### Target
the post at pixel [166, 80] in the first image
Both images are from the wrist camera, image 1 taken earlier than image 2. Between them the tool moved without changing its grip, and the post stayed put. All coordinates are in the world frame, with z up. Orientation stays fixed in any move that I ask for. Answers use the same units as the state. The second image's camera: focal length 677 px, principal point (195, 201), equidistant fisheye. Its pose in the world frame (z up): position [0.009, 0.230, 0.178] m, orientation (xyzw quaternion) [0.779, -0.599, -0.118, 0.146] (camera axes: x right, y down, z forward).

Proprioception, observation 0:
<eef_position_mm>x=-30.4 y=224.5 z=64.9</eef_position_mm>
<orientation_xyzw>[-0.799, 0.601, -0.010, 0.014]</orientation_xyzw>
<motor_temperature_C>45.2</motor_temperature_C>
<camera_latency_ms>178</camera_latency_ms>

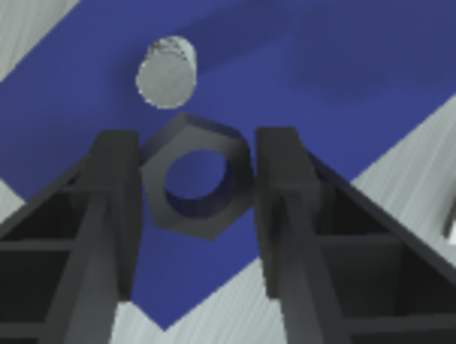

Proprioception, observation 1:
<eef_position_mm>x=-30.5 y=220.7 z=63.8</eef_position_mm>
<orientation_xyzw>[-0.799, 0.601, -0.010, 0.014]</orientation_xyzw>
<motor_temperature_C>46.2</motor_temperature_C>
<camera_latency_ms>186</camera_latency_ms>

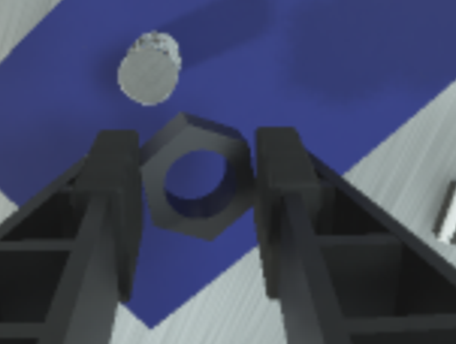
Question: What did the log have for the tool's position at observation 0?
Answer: x=-30.4 y=224.5 z=64.9

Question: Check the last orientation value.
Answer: [-0.799, 0.601, -0.010, 0.014]

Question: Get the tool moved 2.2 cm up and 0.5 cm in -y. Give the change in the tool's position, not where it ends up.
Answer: x=0.0 y=-5.0 z=22.0
